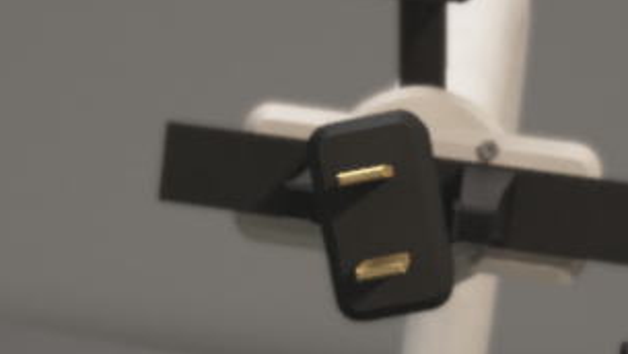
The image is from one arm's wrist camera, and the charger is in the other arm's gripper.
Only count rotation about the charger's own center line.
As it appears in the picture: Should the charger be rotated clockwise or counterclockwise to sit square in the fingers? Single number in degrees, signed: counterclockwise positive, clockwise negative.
-18.6
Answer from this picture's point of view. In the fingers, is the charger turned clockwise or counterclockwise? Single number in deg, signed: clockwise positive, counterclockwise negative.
-18.6
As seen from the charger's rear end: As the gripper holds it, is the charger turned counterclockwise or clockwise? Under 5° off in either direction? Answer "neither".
Clockwise
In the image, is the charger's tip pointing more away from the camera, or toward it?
Toward
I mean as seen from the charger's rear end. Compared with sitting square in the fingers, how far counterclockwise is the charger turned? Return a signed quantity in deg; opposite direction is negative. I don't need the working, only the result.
-18.6
